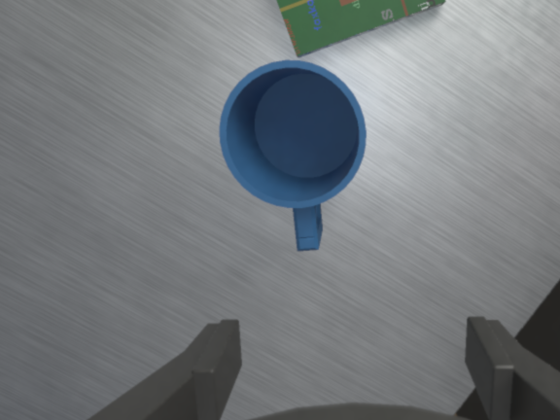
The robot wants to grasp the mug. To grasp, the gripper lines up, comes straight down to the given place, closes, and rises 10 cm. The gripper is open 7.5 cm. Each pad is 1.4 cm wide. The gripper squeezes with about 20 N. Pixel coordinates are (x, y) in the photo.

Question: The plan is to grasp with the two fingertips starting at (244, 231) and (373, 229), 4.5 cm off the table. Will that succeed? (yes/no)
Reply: yes
